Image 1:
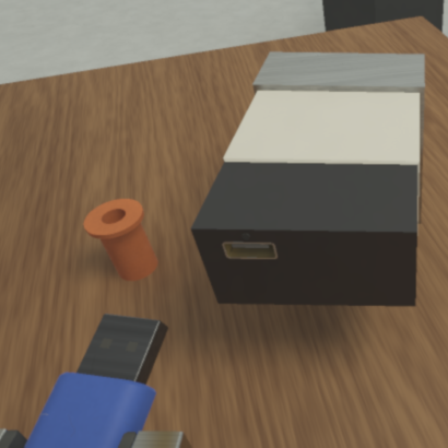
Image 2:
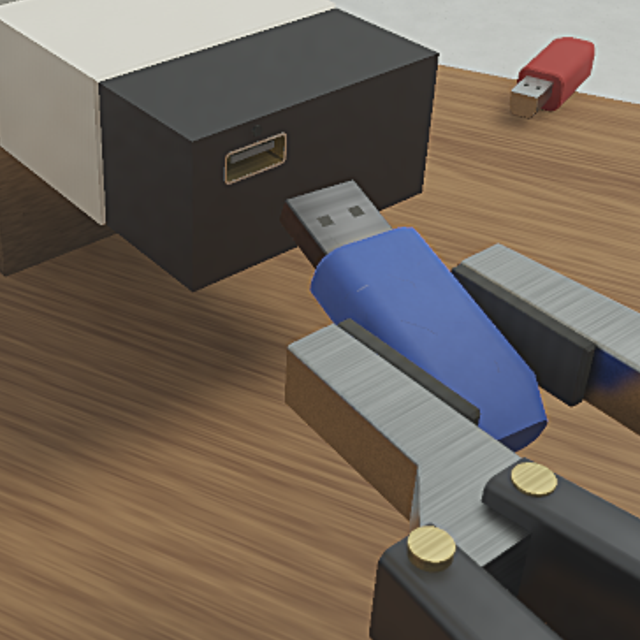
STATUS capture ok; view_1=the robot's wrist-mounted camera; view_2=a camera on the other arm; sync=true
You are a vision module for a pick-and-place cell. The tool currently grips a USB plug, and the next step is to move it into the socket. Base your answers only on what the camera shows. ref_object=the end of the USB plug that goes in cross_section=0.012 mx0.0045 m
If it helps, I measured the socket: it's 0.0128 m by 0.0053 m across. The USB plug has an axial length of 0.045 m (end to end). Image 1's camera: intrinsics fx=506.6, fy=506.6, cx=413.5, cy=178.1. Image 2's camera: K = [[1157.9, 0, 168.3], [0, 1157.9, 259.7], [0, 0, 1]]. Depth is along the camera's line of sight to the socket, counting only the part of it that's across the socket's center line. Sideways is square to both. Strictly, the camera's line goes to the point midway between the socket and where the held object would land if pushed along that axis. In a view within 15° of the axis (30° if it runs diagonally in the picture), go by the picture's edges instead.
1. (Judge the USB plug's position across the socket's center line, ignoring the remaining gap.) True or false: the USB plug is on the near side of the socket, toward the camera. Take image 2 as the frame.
True

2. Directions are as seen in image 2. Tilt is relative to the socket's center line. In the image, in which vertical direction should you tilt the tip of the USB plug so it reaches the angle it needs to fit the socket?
Down

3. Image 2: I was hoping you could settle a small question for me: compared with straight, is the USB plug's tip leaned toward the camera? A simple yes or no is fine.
Yes

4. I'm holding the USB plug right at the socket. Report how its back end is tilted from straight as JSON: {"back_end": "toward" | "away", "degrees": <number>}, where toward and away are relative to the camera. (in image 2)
{"back_end": "away", "degrees": 7}
